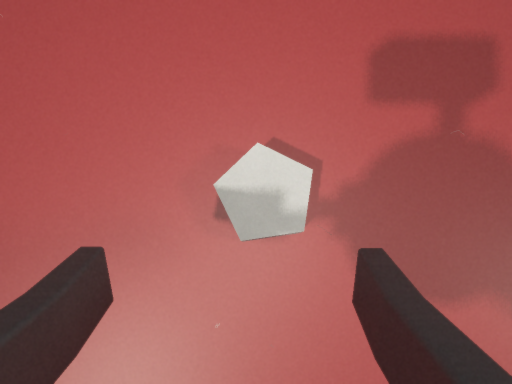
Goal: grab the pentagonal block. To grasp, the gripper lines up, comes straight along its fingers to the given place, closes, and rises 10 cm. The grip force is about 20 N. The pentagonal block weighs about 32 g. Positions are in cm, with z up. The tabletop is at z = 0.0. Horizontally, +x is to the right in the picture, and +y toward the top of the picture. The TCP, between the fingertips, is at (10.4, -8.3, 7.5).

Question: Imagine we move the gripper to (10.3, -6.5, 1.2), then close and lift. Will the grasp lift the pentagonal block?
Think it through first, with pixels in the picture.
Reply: Open fingertips: (164, 231) and (317, 232)
Their height above the table: 1.2 cm
Way in: clear.
The fingers overlap it by 0.9 cm from their tips.
Width at the pads: 3.7 cm
Once gripped, the pads press on it about 20° from head-on.
Weight: about 32 g
Center of mass: (265, 196)
The pads can hold that.
Answer: Yes.
